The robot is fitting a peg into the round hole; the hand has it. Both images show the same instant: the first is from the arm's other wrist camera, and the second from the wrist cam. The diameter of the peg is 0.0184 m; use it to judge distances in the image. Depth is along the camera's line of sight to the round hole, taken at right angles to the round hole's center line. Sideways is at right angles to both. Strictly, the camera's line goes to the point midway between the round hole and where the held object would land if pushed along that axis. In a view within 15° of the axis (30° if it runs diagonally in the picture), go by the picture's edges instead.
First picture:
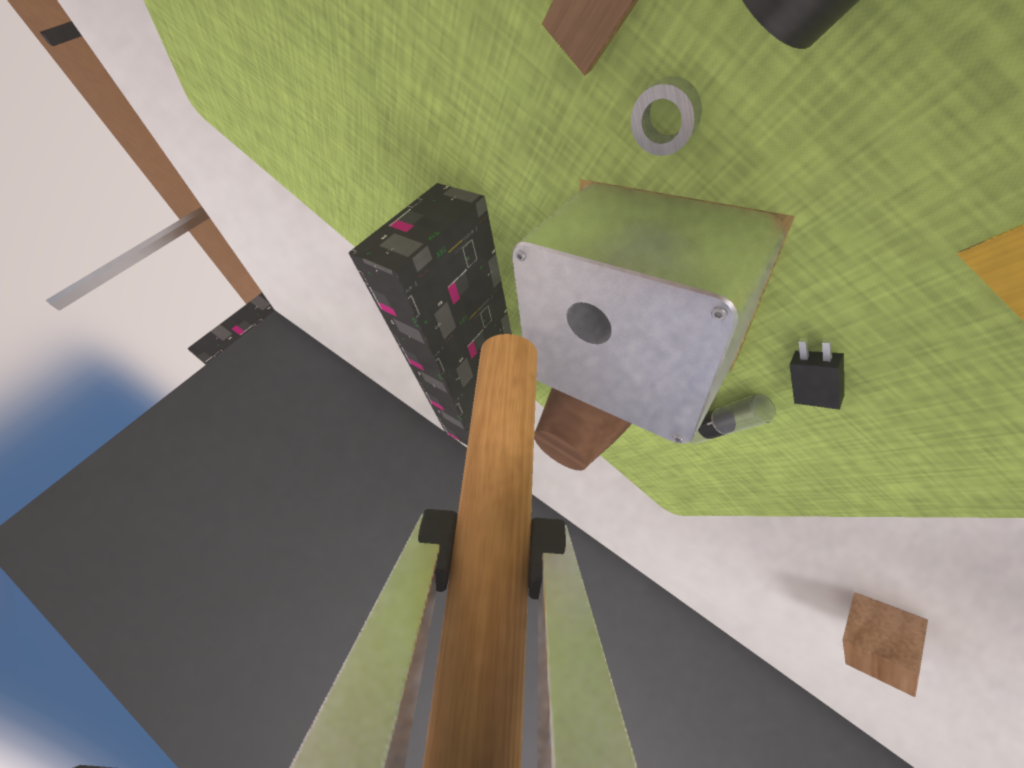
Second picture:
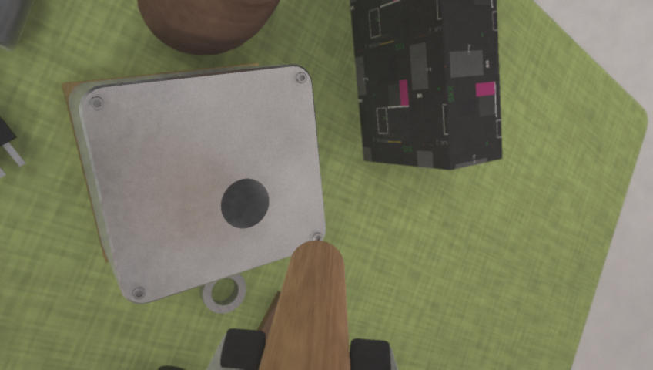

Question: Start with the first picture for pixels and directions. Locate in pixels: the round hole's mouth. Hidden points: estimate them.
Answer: (588, 323)
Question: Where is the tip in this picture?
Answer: (509, 353)
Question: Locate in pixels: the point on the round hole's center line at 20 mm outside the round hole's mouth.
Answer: (561, 355)
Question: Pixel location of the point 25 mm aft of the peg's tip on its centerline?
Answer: (503, 419)
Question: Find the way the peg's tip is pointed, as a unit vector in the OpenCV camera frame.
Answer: [0.07, -0.82, 0.57]
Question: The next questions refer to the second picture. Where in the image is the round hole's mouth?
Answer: (245, 203)
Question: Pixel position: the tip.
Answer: (316, 266)
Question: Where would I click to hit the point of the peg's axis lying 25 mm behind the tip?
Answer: (313, 296)
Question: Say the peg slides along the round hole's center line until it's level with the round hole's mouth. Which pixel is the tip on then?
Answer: (267, 233)
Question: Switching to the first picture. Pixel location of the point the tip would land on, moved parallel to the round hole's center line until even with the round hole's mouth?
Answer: (571, 287)
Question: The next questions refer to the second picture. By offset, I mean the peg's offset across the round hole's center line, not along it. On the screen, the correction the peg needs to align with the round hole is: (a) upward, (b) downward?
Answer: (a) upward
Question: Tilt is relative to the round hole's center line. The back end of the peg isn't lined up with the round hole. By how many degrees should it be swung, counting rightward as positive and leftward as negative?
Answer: +32°
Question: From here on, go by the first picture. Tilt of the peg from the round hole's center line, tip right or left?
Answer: Left
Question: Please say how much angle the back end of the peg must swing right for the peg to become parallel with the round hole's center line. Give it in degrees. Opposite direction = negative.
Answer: -30
